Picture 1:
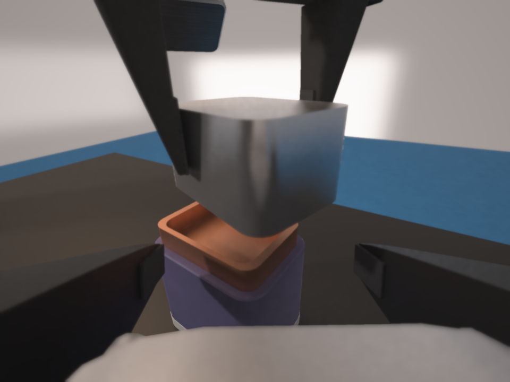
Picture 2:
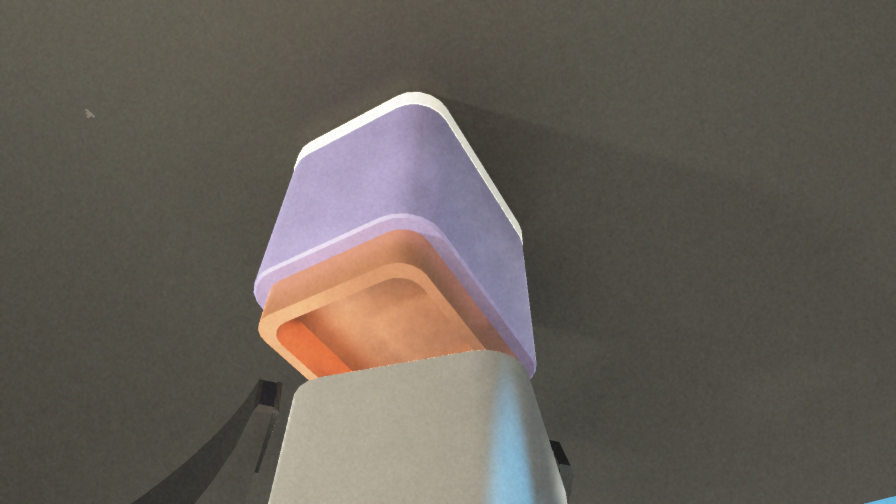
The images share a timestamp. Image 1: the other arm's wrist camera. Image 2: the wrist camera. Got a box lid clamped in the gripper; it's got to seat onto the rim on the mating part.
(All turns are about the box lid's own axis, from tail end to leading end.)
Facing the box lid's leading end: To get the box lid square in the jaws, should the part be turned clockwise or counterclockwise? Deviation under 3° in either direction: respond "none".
counterclockwise

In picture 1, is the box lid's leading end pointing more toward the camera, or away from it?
away

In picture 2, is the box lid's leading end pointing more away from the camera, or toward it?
away

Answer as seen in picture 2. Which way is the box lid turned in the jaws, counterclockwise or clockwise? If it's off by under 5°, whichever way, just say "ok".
counterclockwise

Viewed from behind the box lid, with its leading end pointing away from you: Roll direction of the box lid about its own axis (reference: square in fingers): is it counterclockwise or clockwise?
counterclockwise
